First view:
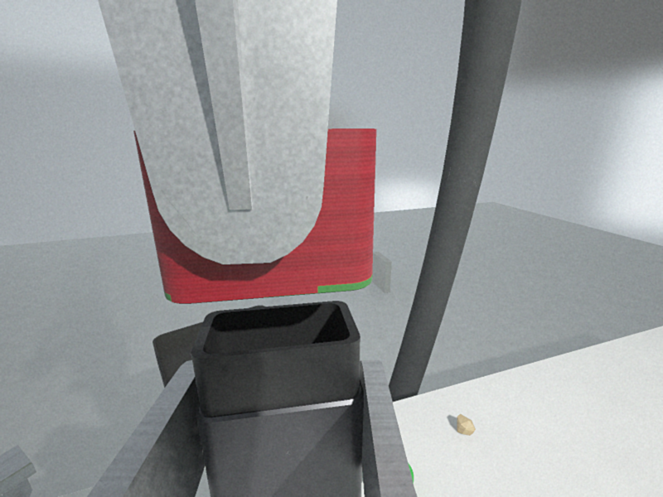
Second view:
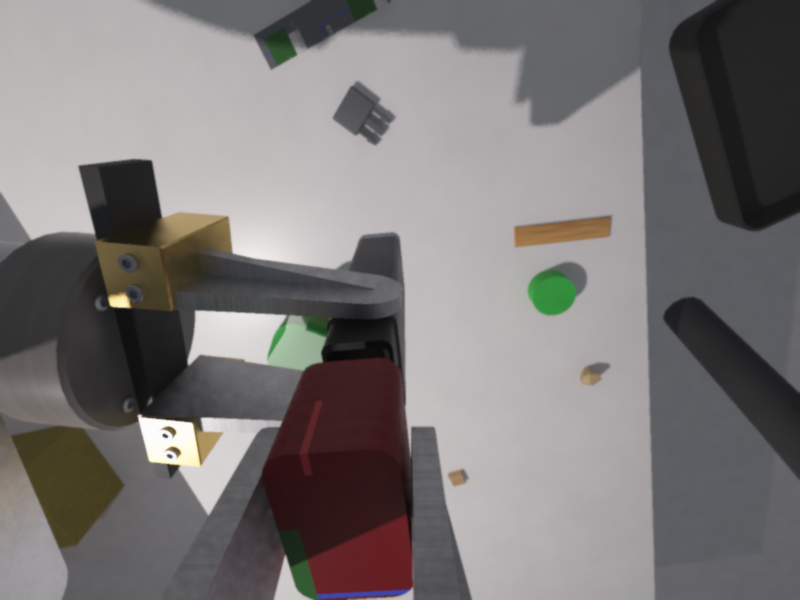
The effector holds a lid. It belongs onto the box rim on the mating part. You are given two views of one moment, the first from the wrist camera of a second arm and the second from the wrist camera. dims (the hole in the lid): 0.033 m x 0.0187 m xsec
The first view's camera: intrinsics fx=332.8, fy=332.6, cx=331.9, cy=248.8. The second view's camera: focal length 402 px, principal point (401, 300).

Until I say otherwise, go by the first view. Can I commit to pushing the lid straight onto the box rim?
Yes. It's lined up and straight, so push it straight on.

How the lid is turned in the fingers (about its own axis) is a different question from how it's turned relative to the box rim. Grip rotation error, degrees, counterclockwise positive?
+5°

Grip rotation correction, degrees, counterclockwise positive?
-5°
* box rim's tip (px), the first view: (278, 325)
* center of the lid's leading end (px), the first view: (273, 272)
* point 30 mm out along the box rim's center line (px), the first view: (268, 181)
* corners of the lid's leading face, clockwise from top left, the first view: (190, 259), (351, 249), (378, 289), (157, 307)
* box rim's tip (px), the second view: (363, 396)
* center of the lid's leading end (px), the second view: (359, 426)
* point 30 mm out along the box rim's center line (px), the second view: (350, 491)
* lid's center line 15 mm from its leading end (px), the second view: (351, 478)
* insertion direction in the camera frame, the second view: [0.00, -0.40, 0.92]
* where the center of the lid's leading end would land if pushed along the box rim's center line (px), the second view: (363, 395)
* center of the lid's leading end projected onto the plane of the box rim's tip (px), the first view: (277, 325)
